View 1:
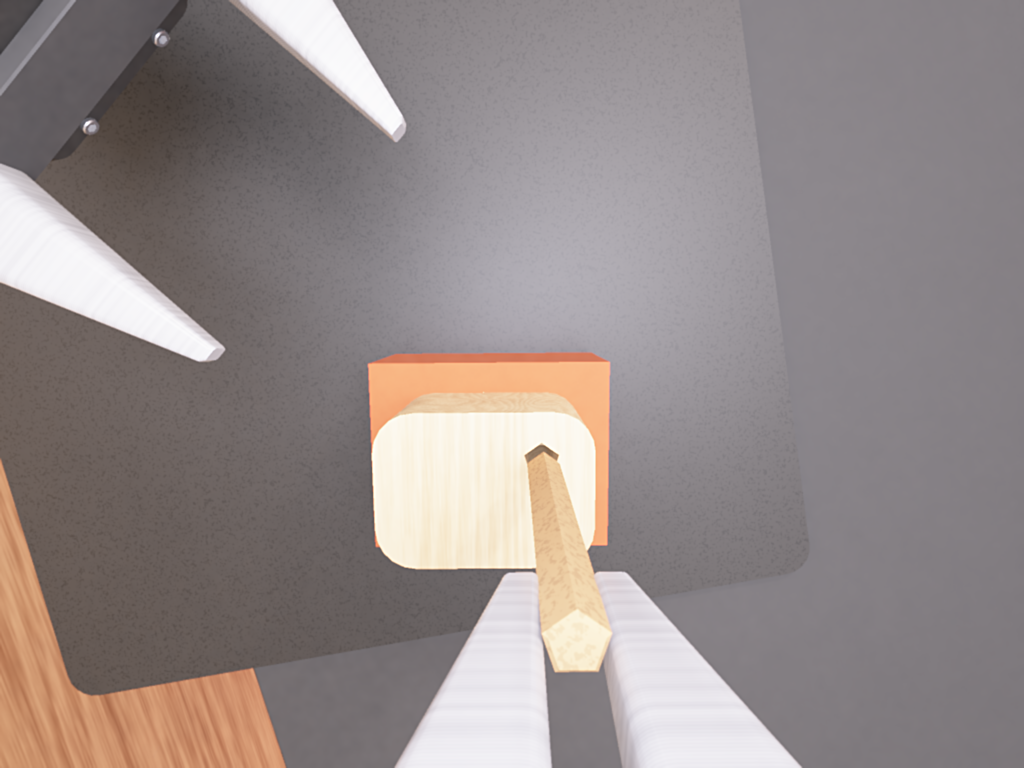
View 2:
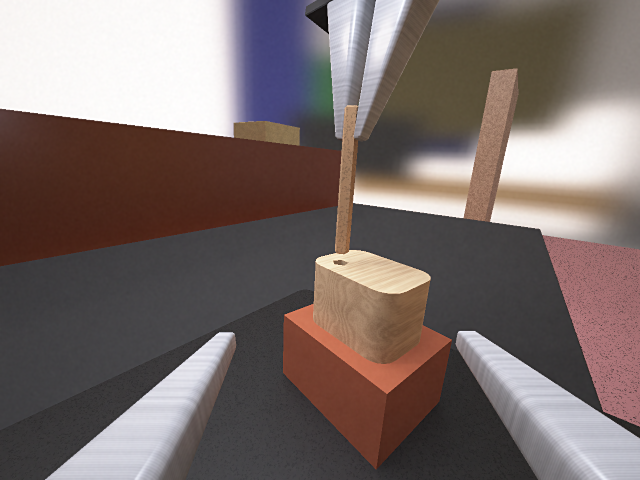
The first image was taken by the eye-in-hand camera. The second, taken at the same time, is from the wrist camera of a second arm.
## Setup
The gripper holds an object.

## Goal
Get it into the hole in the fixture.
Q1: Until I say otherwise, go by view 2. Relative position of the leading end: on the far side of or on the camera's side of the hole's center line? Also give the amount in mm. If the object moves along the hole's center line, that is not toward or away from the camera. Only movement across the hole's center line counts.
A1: 0.4 mm to the far side
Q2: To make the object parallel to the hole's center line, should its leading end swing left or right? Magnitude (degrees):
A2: 0°
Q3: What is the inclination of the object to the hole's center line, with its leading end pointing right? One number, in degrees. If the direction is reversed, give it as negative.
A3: 0
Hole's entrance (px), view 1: (541,460)
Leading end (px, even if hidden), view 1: (543,468)
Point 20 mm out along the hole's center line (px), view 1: (545,481)
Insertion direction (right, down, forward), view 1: [0.00, -0.13, 0.99]
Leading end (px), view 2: (341,252)
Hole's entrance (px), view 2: (340,262)
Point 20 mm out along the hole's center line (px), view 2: (342,232)
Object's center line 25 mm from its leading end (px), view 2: (344,213)
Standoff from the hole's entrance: 6.7 mm
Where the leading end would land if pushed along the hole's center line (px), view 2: (340,262)
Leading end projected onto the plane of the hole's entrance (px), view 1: (542,461)
